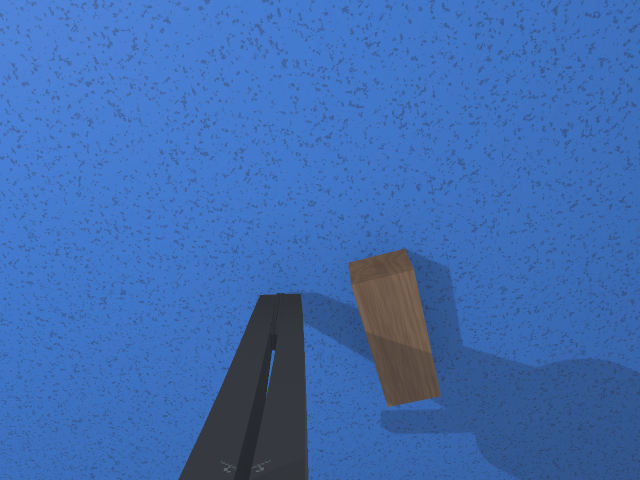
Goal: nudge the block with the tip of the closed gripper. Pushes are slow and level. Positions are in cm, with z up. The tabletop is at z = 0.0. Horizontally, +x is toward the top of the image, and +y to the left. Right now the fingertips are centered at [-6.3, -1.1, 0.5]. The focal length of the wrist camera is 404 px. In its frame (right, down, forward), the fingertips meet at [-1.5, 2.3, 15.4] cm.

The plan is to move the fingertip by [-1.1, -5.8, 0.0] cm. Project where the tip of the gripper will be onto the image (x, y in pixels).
[429, 323]

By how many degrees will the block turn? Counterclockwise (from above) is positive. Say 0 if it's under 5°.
-45

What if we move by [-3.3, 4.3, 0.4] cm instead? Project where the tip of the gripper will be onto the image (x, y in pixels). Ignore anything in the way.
[179, 374]
